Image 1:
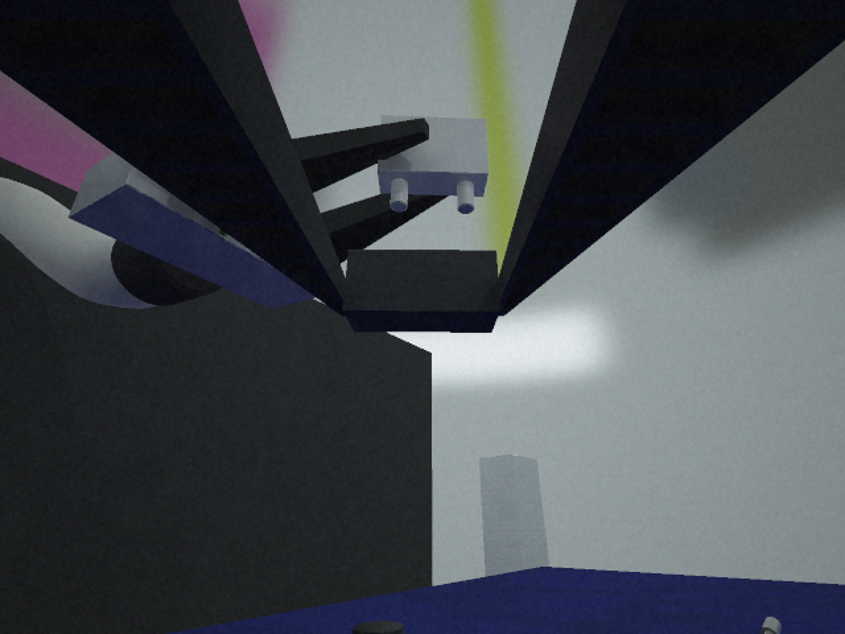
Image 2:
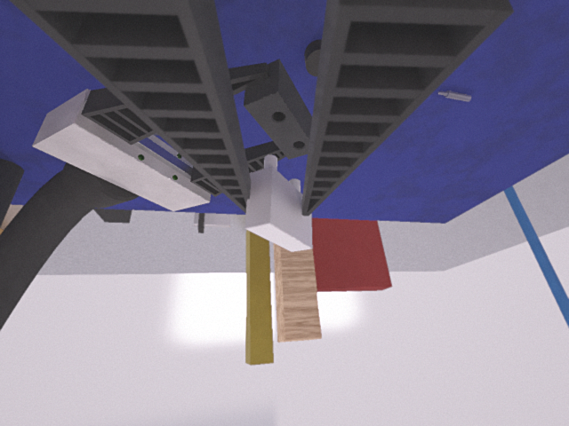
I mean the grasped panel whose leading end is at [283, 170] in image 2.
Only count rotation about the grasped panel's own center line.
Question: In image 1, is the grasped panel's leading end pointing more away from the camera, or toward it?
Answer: Toward
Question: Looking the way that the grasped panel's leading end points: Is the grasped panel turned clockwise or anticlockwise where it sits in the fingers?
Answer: Anticlockwise
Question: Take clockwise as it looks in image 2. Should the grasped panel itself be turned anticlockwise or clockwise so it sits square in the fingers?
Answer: Clockwise
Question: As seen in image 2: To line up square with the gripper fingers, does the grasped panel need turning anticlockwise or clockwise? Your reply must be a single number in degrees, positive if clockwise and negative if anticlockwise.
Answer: 30
